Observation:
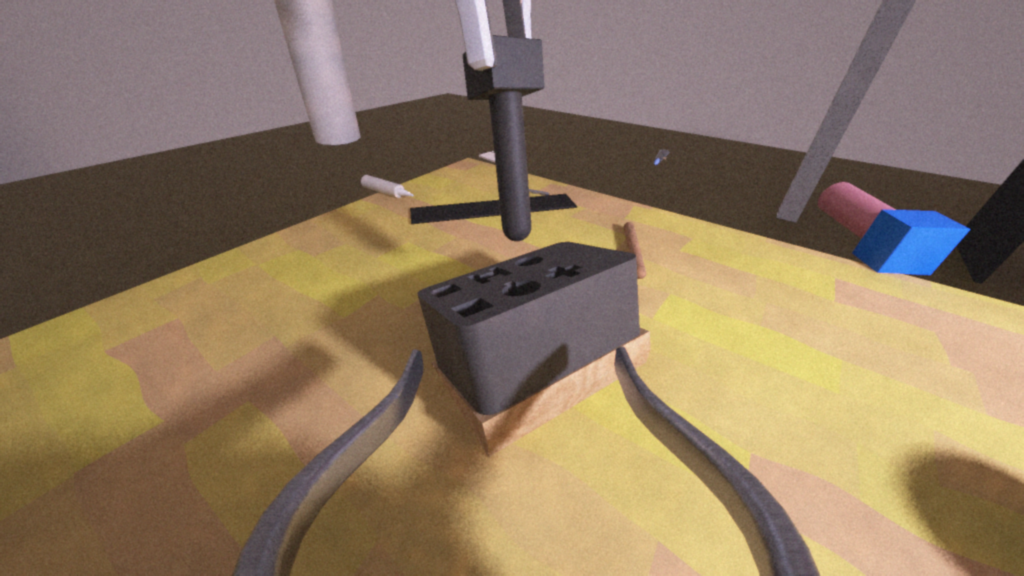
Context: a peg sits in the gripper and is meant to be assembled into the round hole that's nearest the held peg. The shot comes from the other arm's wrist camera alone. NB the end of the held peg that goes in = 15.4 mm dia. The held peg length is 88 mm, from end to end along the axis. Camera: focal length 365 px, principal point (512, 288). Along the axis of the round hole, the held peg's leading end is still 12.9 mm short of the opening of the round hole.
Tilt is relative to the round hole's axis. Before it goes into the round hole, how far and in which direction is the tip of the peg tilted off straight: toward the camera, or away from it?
2° toward the camera
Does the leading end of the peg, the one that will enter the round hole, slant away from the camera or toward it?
toward
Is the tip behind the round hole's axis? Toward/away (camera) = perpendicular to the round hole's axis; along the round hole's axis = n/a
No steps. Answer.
No
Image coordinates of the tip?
(518, 241)
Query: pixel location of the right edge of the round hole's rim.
(543, 258)
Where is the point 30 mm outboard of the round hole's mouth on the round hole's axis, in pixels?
(520, 206)
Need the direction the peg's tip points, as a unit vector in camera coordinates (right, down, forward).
[0.09, 0.94, 0.32]
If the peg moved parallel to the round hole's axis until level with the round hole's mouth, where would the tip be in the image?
(521, 264)
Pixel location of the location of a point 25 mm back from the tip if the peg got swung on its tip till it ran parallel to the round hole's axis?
(509, 192)
